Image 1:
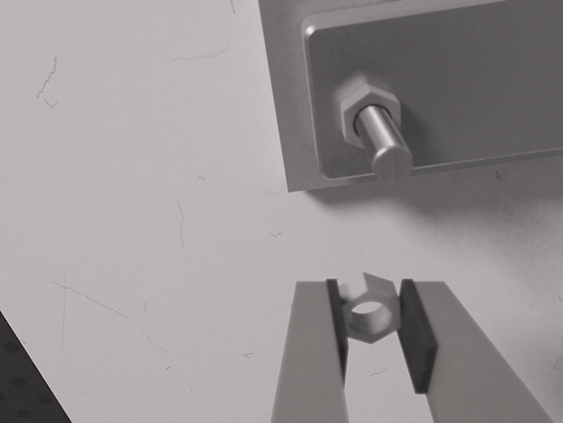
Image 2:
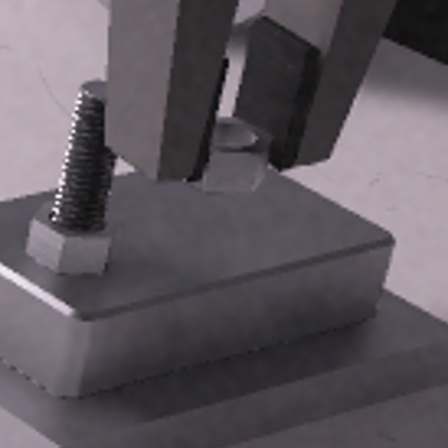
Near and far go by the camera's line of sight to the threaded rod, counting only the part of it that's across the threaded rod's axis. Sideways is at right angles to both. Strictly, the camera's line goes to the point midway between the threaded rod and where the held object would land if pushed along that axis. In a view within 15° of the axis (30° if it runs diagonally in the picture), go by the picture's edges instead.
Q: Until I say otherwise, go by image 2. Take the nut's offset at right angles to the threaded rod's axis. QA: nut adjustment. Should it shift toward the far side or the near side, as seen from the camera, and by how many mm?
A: Far side, 26.0 mm
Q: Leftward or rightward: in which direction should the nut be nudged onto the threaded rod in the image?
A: Leftward
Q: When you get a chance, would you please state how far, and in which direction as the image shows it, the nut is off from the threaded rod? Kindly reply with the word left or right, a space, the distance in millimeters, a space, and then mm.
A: right 18.4 mm
